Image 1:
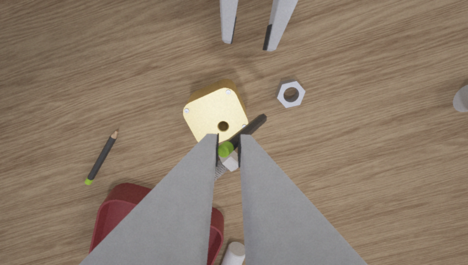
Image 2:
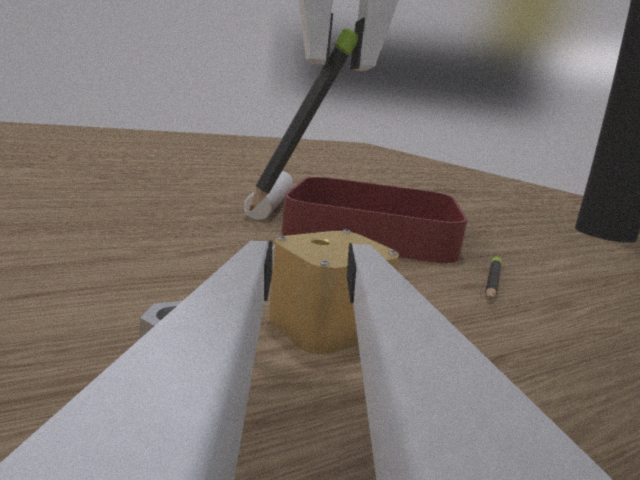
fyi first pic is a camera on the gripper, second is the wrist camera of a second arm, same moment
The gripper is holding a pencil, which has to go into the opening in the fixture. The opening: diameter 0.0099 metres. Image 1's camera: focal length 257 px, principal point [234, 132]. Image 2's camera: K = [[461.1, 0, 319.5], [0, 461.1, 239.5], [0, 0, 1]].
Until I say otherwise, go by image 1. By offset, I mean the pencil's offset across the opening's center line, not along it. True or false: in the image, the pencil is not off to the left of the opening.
True
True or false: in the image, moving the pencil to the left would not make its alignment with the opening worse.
True
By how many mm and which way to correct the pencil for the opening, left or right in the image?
40.7 mm left
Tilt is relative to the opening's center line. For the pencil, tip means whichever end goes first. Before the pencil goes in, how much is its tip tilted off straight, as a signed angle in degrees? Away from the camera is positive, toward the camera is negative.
+7°
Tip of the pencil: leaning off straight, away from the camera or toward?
Away
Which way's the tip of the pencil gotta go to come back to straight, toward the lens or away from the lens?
Toward
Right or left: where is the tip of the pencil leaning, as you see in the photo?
right
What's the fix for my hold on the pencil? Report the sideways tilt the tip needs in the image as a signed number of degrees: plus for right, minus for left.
-24°
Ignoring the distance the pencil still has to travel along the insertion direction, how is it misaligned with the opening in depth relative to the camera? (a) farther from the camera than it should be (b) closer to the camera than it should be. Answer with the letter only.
b
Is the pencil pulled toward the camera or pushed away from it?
pulled
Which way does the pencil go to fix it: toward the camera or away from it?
Away from the camera, 12.5 mm.
